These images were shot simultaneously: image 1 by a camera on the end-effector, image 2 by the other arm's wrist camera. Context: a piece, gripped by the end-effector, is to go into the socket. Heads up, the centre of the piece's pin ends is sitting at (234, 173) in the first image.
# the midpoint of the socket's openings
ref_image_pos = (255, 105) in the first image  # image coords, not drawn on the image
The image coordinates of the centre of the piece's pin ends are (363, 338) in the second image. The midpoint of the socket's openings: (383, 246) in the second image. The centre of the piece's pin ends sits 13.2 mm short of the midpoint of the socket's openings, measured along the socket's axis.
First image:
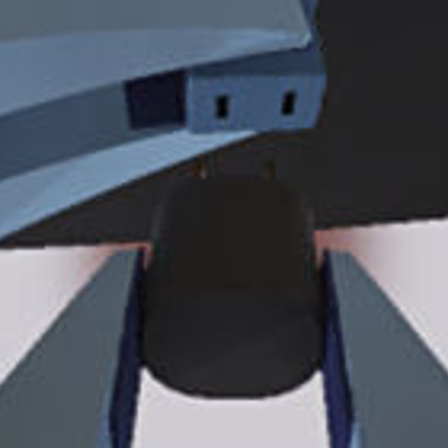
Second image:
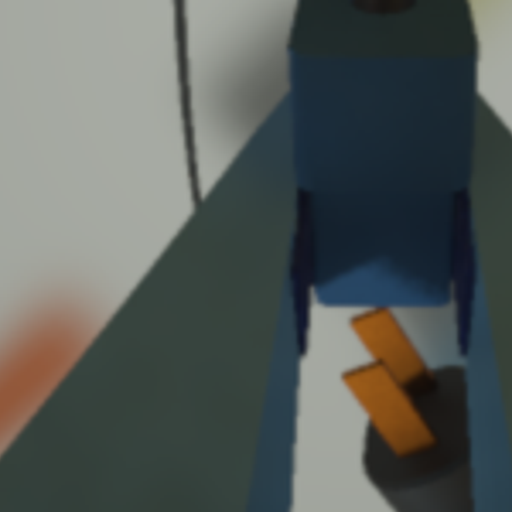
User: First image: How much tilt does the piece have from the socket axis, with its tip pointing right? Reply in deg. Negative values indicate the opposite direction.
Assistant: 3

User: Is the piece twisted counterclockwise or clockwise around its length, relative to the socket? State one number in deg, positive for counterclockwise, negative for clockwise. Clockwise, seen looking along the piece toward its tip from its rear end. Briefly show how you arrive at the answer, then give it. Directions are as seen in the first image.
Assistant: Across its tip, its midline runs from (195, 173) to (273, 174)
Matched to the socket, that would run from (195, 172) to (273, 174)
So it's rolled about 1° counterclockwise
=> 1

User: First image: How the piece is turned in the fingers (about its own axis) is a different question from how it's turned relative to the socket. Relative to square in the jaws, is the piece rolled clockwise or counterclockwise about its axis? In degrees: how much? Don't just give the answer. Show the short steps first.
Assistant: Across its tip, its midline runs from (195, 173) to (273, 174)
Square in the fingers, that would run from (195, 173) to (273, 174)
So it's rolled about 0°
=> 0°

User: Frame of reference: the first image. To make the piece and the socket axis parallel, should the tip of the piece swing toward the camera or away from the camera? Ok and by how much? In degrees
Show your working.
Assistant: If it were straight, the piece would be seen about 58° from end-on
It's seen about 29° from end-on
Its rear end leans 58 - 29 = 29° toward the camera, so its tip points away from the camera
=> Toward, 29°

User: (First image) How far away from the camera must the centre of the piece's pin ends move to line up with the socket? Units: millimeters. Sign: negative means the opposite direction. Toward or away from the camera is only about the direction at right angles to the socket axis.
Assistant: -2.0

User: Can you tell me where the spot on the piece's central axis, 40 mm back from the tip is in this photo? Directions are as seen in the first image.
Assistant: (232, 313)

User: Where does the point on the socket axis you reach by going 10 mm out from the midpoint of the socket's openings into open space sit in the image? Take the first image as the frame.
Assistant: (262, 149)

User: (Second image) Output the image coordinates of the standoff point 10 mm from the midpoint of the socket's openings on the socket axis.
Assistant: (383, 298)

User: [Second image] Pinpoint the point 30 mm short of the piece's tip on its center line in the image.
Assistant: (453, 464)

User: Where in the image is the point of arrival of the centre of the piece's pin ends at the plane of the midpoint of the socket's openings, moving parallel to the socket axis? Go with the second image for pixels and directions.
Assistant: (362, 271)

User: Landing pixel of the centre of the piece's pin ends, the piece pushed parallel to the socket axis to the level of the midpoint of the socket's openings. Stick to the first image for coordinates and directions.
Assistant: (226, 115)
